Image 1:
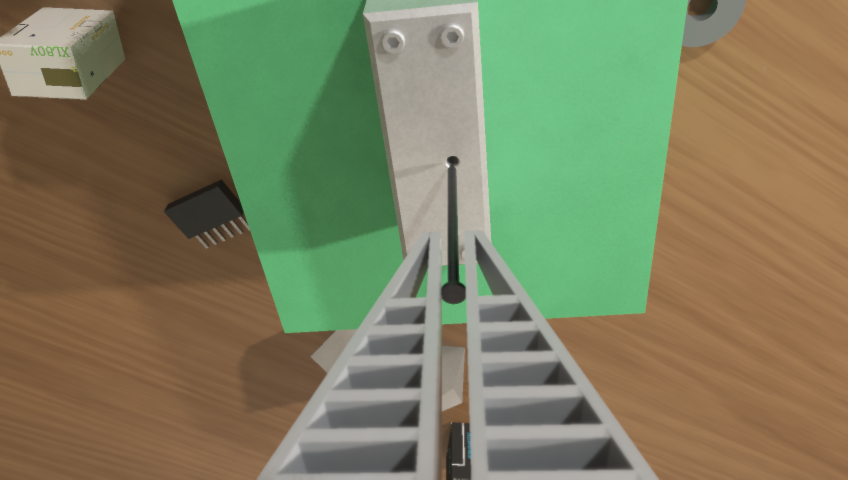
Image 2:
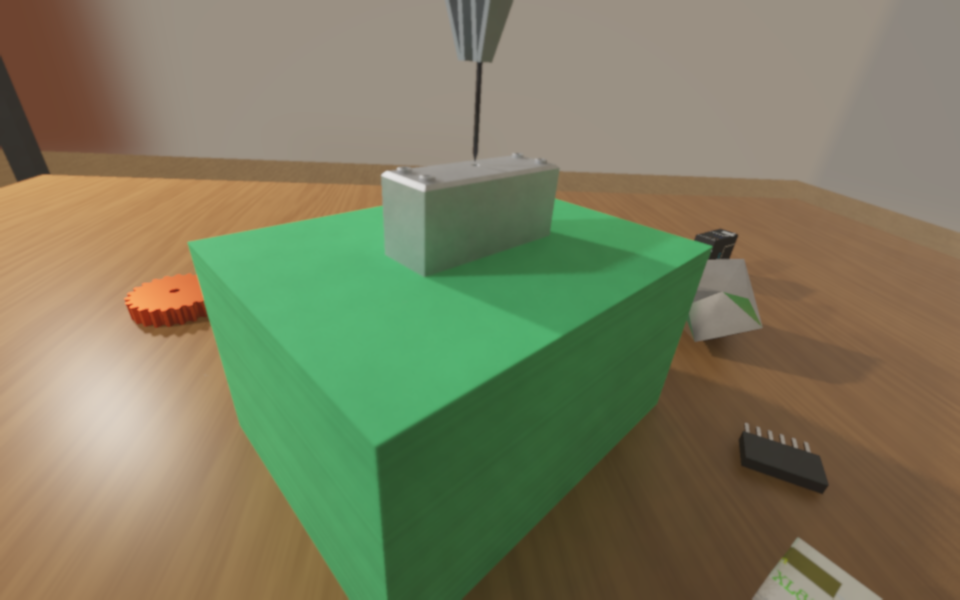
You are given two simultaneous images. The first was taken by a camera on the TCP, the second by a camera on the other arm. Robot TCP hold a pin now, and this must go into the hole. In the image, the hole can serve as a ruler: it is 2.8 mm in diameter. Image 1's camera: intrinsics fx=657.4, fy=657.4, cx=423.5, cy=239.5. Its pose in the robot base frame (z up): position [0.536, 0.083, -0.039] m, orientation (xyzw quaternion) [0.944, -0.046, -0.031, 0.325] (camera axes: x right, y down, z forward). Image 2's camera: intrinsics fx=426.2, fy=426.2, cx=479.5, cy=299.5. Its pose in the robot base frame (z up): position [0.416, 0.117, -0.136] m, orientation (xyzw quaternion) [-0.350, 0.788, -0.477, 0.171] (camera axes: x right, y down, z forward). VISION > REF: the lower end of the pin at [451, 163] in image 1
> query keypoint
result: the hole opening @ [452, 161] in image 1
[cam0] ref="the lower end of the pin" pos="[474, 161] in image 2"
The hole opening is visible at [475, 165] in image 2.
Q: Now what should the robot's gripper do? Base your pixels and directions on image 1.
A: It's lined up and straight, so guide it straight in.
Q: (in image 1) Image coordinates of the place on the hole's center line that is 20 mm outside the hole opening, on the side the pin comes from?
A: [453, 213]
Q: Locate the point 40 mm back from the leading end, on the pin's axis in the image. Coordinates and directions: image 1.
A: [453, 279]
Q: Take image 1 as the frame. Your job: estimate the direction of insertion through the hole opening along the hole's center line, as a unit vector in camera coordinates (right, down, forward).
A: [0.03, -0.62, 0.79]
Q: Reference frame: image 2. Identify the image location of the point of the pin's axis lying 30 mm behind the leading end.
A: [479, 68]
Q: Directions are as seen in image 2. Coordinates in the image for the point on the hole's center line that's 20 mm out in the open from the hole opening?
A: [478, 105]
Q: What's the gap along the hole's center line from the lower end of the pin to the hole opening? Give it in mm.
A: 1 mm
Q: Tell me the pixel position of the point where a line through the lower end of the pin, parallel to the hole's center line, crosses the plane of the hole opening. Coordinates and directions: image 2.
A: [474, 165]
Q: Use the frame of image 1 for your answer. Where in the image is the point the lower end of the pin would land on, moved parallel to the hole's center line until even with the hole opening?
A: [451, 160]
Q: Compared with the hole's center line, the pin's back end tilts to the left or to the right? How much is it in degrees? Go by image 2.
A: Left, 1°
